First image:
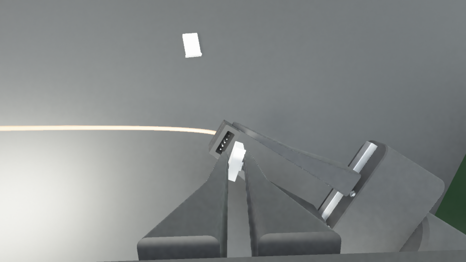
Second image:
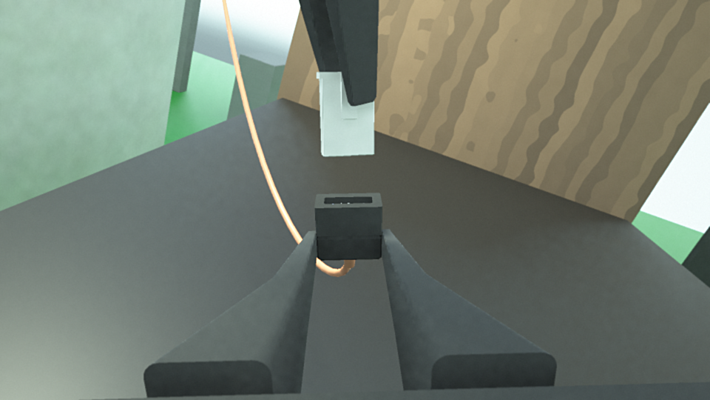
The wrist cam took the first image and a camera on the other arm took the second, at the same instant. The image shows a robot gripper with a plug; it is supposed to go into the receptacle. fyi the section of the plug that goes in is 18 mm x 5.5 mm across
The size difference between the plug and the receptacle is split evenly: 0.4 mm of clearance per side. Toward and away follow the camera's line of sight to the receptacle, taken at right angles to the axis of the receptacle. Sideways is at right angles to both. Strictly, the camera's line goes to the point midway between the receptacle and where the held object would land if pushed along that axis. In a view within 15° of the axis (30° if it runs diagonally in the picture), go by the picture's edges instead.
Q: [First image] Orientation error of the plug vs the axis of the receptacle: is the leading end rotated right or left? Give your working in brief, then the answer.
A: Leading end at (235, 154)
20 mm back along its center line: (235, 161)
If it were straight, that would be at (239, 164)
The difference has a component of 2.7 px left
At about 1.64 px/mm, that's 2.7 / 1.64 = 1.6 mm
Its rear end leans asin(1.6 / 20) = 5° that way, so its leading end points right
Answer: Right

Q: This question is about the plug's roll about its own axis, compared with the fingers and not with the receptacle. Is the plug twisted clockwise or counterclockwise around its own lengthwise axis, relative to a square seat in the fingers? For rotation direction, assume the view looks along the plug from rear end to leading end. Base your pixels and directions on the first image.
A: Clockwise

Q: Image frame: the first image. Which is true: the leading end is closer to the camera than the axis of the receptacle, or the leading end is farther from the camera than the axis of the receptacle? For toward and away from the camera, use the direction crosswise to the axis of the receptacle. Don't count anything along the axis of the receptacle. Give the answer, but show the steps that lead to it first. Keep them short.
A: The first image: leading end at (235, 154), receptacle at (224, 143)
The second image: leading end at (347, 154), receptacle at (348, 200)
Let g be the gap along the axis, d the offset away from the first image's camera, and s the offset to the right in the first image
s ≈ 3.6 mm
In the first image it looks 9.7 mm out along the axis: 0.26 g + 0.96 d - 0.03 s = 9.7
In the second image it looks 16.1 mm out along the axis: 0.91 g - 0.33 d - 0.25 s = 16.1
Solving: g = 20.4 mm, d = 4.7 mm
Answer: Farther

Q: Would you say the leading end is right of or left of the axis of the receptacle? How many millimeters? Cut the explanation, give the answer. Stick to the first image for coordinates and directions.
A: Right, 3.6 mm

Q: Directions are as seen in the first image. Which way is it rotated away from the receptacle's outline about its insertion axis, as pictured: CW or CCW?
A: CCW

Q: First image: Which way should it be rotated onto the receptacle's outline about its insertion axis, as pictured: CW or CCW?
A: CW

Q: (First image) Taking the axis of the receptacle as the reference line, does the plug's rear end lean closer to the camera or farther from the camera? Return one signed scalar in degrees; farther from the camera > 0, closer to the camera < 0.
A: -7

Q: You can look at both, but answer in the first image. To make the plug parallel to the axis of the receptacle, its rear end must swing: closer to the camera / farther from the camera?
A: Farther
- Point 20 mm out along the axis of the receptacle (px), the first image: (227, 150)
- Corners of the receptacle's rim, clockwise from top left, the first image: (227, 130), (235, 134), (222, 155), (214, 151)
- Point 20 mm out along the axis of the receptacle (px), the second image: (347, 150)
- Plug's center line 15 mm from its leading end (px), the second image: (347, 111)
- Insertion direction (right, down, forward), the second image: [0.01, 0.91, 0.42]
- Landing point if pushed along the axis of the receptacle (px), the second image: (348, 206)
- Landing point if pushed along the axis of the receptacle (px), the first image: (231, 146)
